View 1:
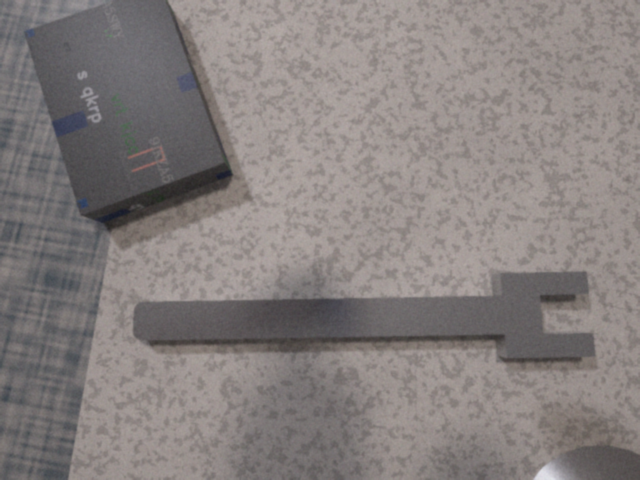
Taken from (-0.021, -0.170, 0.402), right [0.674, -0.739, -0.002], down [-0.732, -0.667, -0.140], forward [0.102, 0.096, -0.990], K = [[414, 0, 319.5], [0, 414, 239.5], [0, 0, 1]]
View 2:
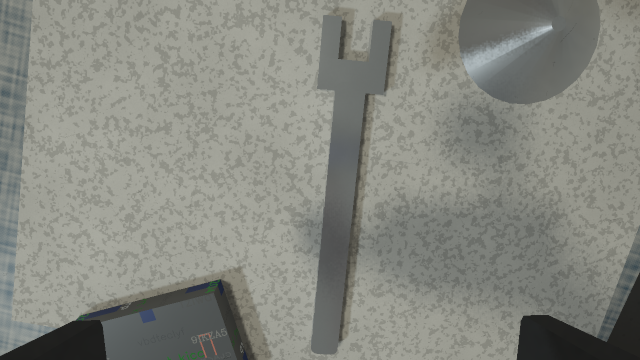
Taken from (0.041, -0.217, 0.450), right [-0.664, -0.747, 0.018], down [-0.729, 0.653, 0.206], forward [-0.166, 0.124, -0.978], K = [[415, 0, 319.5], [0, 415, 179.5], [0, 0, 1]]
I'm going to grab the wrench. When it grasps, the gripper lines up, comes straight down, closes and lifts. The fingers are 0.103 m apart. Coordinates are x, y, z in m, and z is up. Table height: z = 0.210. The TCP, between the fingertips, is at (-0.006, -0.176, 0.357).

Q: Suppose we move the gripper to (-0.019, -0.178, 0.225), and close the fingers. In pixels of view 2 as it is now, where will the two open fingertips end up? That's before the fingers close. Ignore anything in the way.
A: (239, 220) and (421, 219)

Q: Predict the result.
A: The fingers miss it, and close on air.

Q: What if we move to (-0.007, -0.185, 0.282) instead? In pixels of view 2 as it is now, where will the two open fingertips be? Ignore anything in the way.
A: (209, 231) and (452, 229)
